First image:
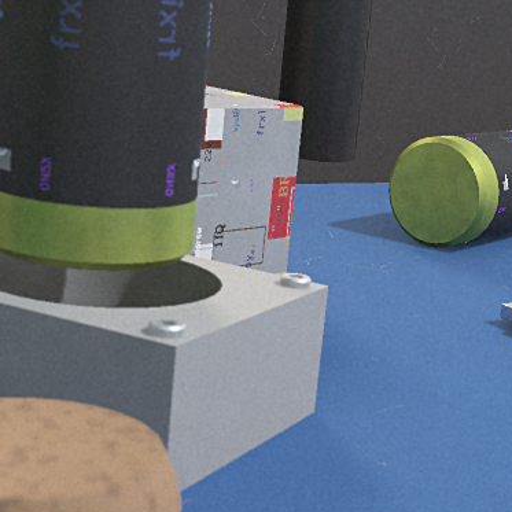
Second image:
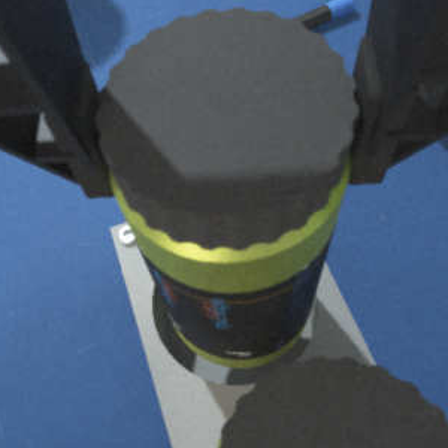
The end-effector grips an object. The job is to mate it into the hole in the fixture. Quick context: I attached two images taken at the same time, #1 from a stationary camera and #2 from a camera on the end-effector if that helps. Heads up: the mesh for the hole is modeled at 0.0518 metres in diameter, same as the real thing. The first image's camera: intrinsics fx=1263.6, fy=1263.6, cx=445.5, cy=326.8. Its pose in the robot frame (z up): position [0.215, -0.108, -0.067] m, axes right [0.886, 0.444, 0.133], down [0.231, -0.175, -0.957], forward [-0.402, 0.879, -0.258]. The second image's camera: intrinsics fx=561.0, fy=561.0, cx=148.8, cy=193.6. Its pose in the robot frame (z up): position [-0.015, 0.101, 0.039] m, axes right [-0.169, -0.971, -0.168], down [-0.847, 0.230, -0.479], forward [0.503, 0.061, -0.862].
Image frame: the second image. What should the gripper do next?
It's lined up and straight, so slide it straight in.

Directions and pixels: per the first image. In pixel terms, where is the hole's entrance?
(97, 274)

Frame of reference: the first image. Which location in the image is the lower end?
(88, 247)

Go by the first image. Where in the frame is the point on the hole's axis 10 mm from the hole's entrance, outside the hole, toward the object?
(100, 227)

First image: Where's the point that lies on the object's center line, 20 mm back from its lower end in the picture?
(93, 152)

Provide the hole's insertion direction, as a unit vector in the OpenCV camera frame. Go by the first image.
[-0.13, 0.96, 0.26]

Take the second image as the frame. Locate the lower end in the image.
(237, 298)

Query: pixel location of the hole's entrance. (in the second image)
(232, 300)

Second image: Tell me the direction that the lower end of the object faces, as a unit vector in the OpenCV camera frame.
[0.16, 0.48, 0.86]

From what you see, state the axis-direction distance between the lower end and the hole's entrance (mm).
6 mm

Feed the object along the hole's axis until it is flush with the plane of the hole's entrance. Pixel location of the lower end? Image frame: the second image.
(238, 304)

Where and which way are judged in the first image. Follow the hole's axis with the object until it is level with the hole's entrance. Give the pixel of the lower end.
(86, 273)
